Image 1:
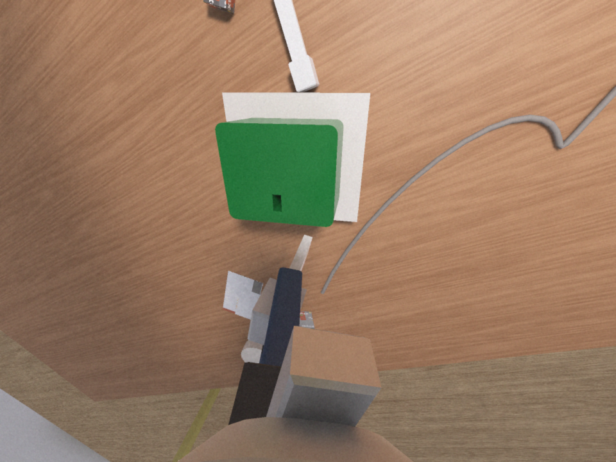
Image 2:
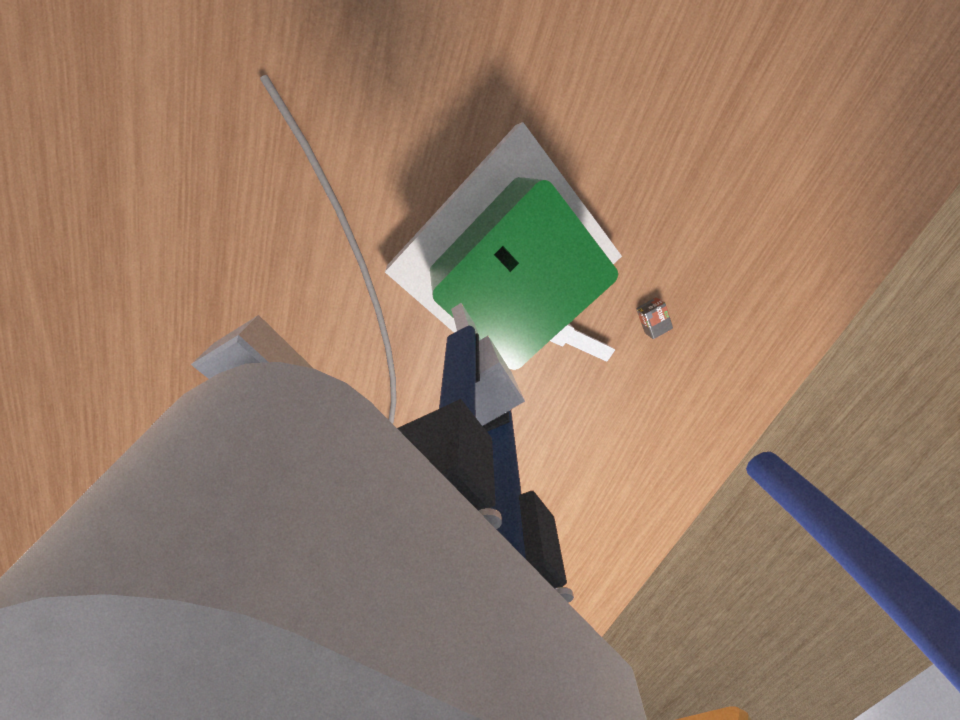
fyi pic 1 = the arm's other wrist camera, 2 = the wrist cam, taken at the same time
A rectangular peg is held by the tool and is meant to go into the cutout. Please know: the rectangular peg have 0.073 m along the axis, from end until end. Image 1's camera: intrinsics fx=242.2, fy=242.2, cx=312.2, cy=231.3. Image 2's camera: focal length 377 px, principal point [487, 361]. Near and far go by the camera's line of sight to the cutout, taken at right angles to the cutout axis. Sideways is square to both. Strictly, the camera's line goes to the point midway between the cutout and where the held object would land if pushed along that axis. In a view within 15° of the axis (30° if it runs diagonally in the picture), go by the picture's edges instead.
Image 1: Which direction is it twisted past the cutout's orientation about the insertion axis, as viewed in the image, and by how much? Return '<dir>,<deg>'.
clockwise,14
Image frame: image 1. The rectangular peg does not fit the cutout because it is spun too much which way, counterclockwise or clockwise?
clockwise
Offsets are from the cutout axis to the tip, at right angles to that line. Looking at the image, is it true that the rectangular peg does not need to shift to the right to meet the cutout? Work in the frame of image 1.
Yes
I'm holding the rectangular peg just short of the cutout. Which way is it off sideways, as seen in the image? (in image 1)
Right.
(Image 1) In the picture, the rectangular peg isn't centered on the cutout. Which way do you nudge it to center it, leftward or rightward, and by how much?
Leftward, 34.0 mm
